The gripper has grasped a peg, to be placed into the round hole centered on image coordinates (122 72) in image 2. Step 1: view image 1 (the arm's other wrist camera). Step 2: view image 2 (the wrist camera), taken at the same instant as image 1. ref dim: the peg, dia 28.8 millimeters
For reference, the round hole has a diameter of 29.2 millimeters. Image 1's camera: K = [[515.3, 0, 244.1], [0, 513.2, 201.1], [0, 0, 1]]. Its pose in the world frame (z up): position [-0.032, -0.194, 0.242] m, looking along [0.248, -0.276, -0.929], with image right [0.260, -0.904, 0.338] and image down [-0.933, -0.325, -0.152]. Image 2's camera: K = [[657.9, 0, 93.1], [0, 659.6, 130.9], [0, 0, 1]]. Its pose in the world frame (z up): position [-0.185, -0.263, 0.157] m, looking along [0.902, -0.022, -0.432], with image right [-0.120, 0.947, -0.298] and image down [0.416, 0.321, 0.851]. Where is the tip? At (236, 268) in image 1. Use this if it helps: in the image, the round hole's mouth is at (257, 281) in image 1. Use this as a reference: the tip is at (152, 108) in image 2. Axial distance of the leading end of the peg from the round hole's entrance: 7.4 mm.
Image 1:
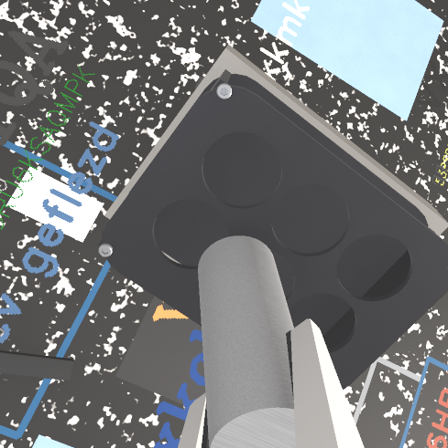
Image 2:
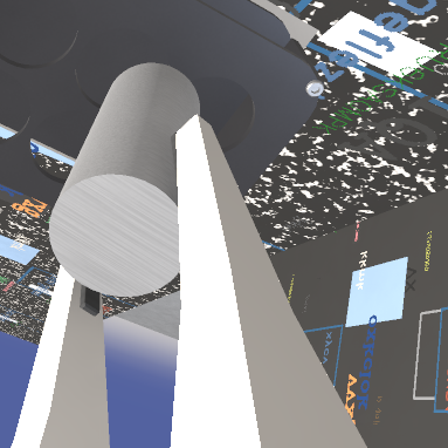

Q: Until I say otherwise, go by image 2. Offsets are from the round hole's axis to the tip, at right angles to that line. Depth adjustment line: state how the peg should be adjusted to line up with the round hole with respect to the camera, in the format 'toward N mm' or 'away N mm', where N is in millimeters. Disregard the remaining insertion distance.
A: toward 9.3 mm
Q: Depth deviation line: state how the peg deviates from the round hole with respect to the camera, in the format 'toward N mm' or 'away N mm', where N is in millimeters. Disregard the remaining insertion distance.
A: away 9.3 mm
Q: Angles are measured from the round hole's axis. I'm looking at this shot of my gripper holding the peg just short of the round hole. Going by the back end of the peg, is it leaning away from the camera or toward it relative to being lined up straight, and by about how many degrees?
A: Toward the camera, 9°
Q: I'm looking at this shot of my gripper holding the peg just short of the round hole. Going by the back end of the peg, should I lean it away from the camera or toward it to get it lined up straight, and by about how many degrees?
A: Away from the camera, 9°
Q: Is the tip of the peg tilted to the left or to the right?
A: The tip is tilted to the right.
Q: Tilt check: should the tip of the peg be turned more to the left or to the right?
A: left
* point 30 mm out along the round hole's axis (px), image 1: (257, 324)
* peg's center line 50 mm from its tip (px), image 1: (254, 370)
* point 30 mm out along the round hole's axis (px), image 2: (124, 121)
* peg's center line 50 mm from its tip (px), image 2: (132, 182)
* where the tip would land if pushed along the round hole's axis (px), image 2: (151, 96)
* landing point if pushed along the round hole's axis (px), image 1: (237, 259)
